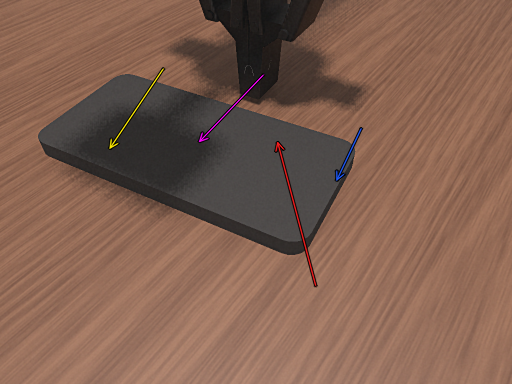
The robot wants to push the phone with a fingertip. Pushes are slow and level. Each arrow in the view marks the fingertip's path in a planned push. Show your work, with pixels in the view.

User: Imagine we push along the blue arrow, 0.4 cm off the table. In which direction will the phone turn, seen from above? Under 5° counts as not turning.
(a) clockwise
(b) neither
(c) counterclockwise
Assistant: Center of mass: (194, 147)
Path: (361, 128) to (336, 179)
Looking along the push, its line passes 6.7 cm left of the center of mass.
Pushing on the left turns it clockwise.
Answer: a
